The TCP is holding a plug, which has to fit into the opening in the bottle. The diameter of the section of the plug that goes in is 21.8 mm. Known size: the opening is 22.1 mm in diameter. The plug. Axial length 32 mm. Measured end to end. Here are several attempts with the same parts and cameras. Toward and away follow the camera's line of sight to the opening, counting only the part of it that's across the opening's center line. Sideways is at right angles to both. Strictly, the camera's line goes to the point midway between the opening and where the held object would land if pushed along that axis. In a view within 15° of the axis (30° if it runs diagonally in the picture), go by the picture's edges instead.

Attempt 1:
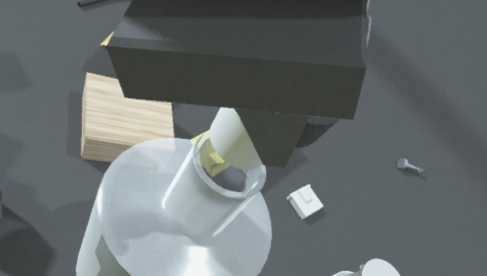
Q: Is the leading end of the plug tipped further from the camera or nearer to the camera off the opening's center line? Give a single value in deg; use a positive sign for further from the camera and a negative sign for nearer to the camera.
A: 1
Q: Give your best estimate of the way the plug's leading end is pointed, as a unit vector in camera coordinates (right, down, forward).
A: [-0.49, 0.38, 0.78]
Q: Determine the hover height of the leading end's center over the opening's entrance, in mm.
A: 11.8 mm

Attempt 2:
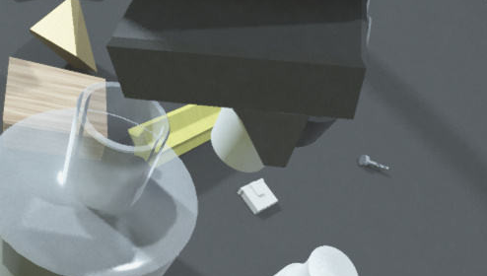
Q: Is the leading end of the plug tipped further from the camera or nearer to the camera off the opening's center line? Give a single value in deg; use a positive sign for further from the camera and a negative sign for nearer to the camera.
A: 4
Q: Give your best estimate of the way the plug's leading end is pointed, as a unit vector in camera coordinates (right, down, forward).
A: [-0.46, 0.42, 0.78]
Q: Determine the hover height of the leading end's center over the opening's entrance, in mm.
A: 8.3 mm

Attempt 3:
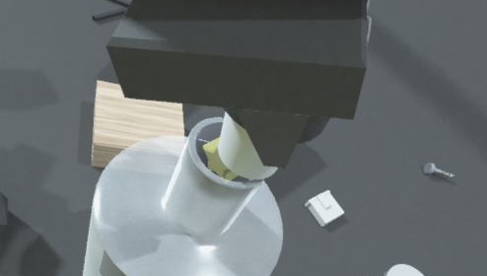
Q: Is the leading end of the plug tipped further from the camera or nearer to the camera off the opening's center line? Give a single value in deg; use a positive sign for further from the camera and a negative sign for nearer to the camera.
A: -1
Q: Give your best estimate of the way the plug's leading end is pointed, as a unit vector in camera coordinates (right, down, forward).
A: [-0.31, 0.52, 0.79]
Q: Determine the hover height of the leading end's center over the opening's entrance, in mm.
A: 1.5 mm

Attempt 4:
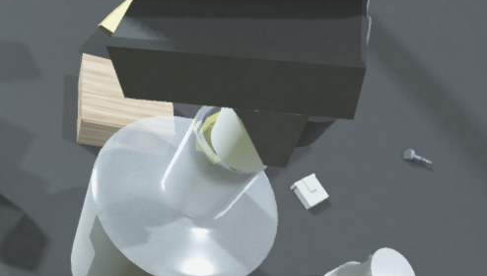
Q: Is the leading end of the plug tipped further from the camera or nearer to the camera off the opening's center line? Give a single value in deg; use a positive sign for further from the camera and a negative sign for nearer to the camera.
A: 0
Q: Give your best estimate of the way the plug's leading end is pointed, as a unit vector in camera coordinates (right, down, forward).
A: [-0.46, 0.42, 0.78]
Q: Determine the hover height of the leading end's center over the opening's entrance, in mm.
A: 0.1 mm

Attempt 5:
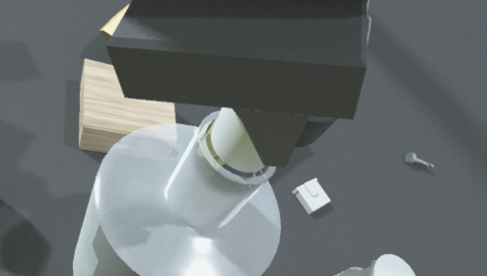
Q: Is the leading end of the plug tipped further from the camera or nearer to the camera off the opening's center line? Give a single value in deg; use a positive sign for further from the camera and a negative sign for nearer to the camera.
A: 0
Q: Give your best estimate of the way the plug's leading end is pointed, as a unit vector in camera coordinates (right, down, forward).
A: [-0.46, 0.42, 0.78]
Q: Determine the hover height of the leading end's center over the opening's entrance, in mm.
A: 0.4 mm

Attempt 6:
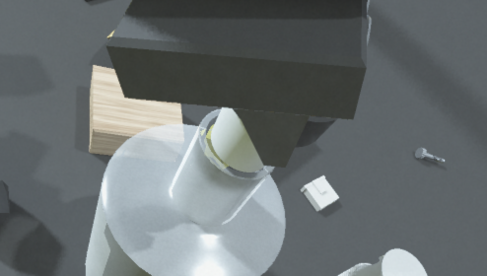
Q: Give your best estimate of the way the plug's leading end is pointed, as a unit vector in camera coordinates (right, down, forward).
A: [-0.46, 0.42, 0.78]
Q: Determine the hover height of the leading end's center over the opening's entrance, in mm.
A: 1.9 mm
